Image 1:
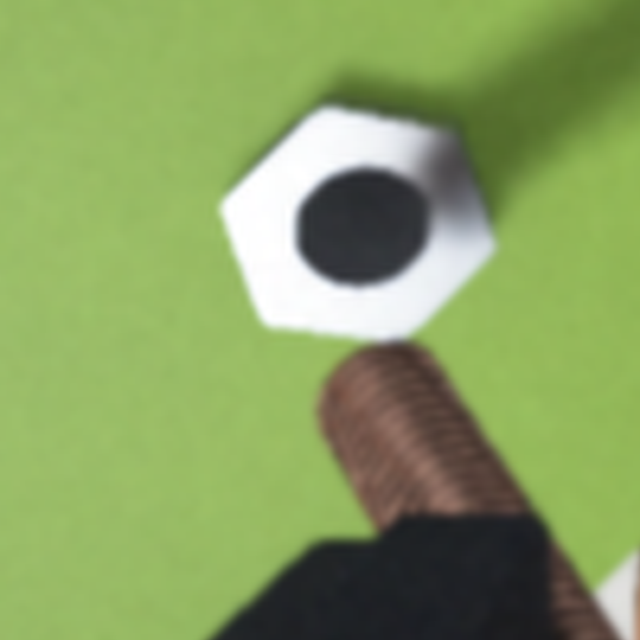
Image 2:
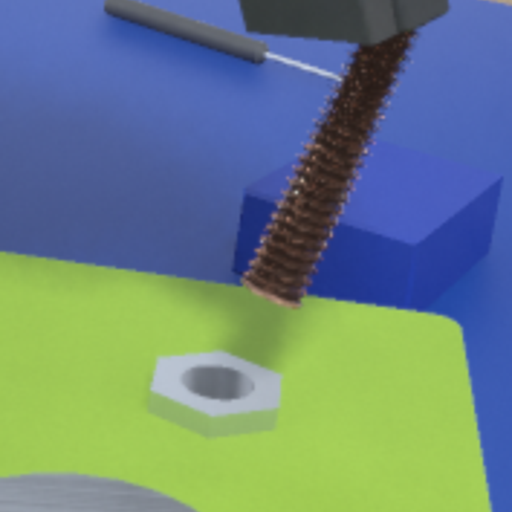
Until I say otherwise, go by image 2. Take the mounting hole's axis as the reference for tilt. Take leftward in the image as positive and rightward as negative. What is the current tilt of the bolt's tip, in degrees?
15°
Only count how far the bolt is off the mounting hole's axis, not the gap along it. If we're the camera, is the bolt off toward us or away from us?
toward us
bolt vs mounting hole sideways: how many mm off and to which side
4.5 mm, right
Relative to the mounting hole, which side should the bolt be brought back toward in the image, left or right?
Left
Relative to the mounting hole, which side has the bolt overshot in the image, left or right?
Right
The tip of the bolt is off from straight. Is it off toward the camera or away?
toward
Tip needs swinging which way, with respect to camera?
Away from the camera.
